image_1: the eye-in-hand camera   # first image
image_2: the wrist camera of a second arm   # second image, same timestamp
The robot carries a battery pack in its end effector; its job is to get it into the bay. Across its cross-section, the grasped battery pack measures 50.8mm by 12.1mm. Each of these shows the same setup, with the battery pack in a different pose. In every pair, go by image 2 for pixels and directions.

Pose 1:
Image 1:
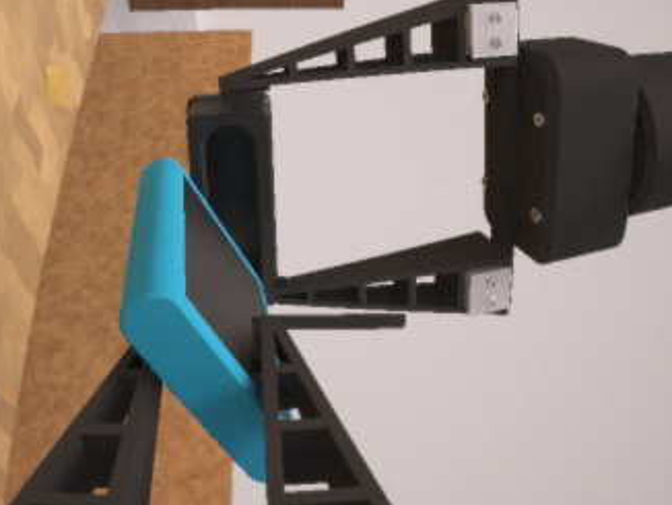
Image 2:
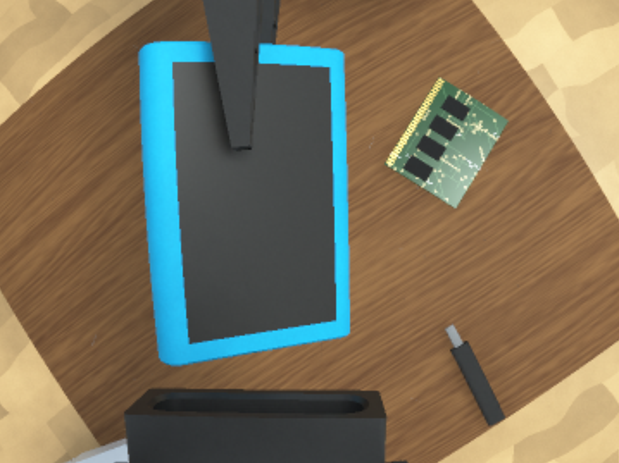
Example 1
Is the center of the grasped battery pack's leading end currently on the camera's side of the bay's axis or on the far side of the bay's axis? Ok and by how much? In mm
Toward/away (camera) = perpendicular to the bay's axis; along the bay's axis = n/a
far side, 8 mm
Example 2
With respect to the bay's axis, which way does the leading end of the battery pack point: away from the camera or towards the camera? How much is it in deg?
away, 5.2 deg
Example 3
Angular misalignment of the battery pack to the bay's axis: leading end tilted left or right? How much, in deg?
right, 2.1 deg
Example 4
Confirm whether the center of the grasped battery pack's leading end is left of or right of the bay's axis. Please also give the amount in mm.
right, 1 mm
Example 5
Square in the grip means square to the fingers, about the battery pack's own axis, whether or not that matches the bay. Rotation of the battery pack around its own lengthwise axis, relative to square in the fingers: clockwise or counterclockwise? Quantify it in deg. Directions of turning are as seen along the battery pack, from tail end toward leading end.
counterclockwise, 28.3 deg
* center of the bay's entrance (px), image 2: [256, 402]
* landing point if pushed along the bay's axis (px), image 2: [259, 393]

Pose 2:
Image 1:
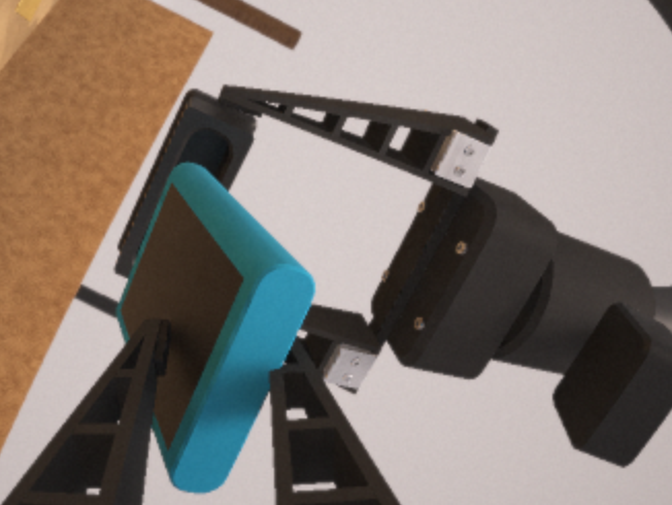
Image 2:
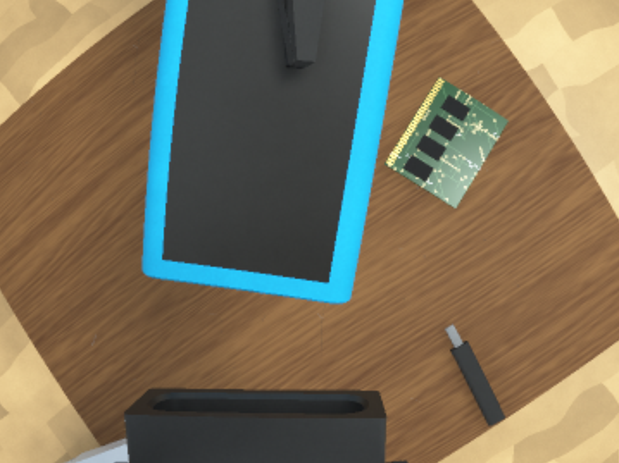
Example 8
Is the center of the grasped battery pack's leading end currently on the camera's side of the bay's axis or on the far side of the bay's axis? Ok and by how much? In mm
far side, 3 mm
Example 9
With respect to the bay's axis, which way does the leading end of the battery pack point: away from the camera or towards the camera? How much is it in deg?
away, 14.8 deg
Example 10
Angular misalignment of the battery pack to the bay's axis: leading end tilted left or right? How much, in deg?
left, 7.0 deg
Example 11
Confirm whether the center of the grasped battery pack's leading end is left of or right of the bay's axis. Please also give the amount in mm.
left, 2 mm
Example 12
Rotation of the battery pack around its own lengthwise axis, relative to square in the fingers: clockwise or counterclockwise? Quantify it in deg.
clockwise, 27.2 deg
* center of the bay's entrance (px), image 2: [256, 402]
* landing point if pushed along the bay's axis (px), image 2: [248, 399]

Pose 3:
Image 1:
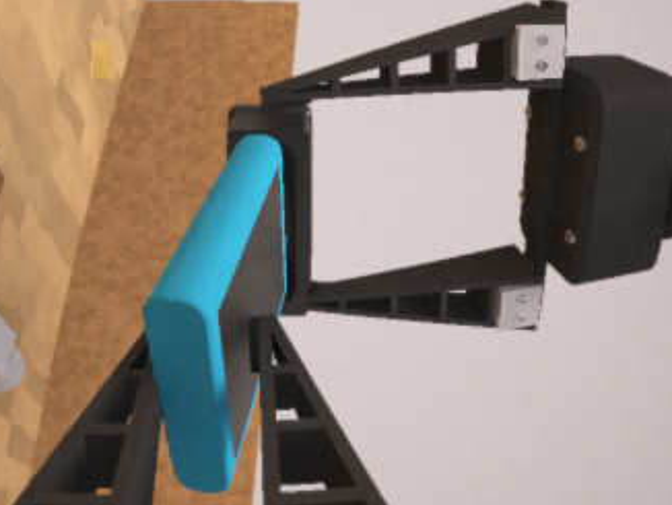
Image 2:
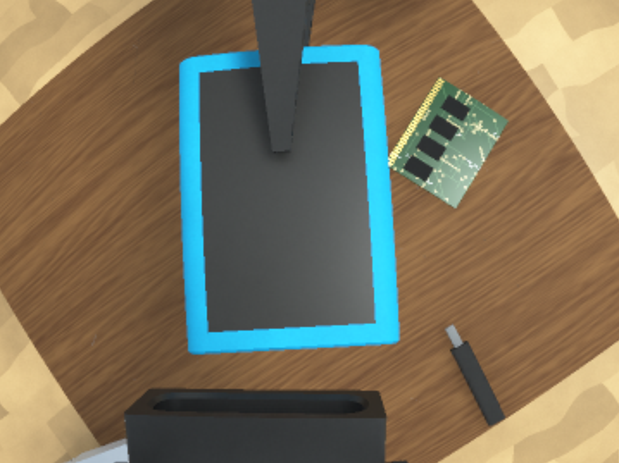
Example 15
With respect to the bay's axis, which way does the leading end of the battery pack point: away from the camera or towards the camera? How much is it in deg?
towards, 8.0 deg
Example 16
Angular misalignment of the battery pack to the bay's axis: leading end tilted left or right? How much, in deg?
right, 2.5 deg
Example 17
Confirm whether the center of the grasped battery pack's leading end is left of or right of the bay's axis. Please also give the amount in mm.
right, 9 mm
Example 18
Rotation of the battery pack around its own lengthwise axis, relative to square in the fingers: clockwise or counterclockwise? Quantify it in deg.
counterclockwise, 0.5 deg
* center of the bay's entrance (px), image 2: [256, 402]
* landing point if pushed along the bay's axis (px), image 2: [294, 401]

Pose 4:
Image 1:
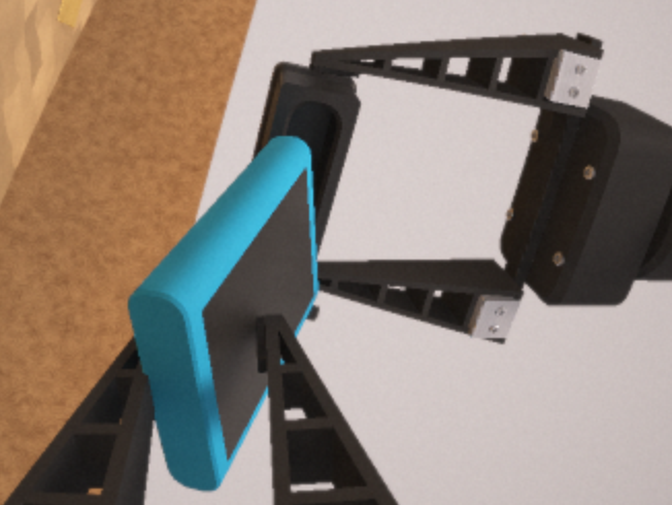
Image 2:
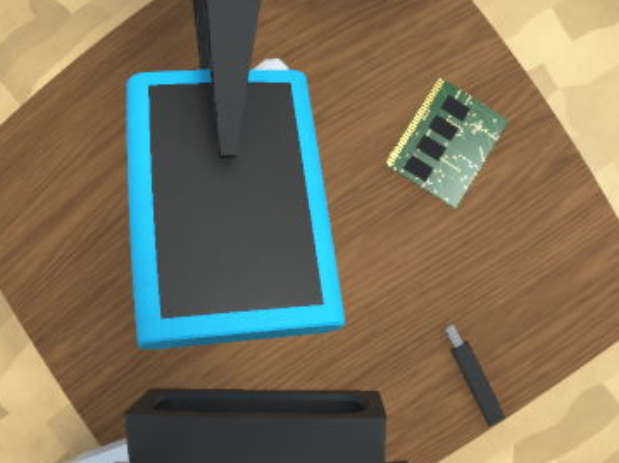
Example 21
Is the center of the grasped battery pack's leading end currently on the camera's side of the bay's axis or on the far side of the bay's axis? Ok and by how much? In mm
far side, 1 mm
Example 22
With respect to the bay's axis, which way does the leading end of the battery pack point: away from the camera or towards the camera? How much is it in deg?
towards, 20.4 deg
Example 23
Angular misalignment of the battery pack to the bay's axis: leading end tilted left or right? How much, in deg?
right, 5.6 deg
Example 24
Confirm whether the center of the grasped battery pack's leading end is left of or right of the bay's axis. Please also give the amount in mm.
left, 3 mm
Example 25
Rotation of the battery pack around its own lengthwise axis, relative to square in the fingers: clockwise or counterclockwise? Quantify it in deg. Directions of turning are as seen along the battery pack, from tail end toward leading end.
counterclockwise, 2.5 deg
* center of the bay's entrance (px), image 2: [256, 402]
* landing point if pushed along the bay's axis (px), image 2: [245, 401]
